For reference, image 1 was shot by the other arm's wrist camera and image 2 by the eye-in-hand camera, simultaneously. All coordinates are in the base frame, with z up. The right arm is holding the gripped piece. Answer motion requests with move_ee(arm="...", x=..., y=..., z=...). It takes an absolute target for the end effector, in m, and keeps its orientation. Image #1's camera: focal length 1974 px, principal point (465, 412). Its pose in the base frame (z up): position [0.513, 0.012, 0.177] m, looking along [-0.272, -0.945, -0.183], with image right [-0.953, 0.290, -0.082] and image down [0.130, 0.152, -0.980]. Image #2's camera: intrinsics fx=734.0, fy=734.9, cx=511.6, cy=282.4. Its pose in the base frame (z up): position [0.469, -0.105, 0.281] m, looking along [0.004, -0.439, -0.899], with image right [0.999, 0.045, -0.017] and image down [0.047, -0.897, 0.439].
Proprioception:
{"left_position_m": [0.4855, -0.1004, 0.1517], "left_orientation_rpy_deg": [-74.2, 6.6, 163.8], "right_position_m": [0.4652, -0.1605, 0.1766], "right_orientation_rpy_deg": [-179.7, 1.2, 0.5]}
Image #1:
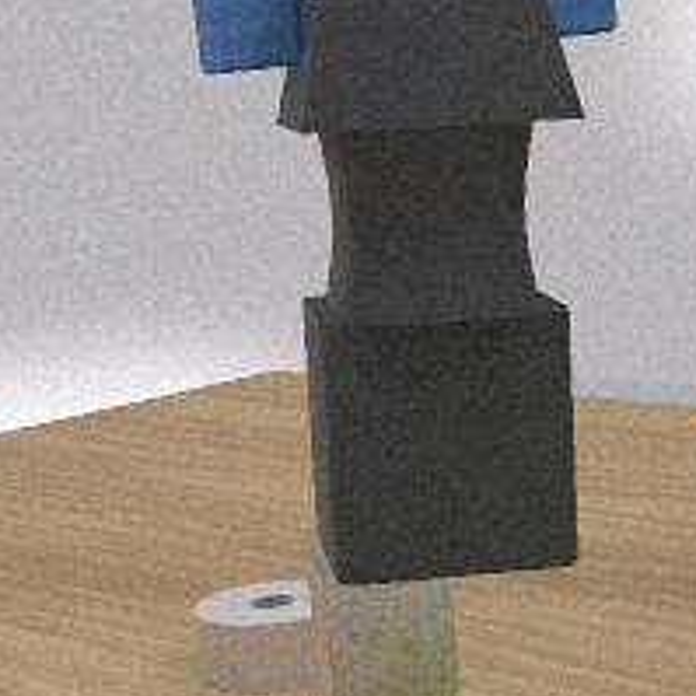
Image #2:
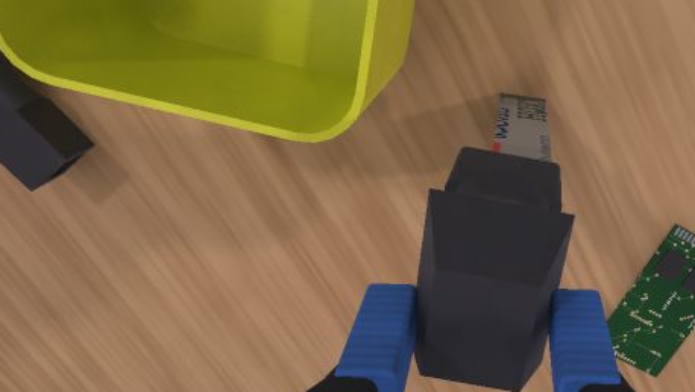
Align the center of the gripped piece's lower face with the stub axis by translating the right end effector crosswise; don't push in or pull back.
move_ee(arm="right", x=0.4686, y=-0.1736, z=0.1766)

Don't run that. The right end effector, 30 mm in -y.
move_ee(arm="right", x=0.4652, y=-0.1905, z=0.1766)

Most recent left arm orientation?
[-74.2, 6.6, 163.8]
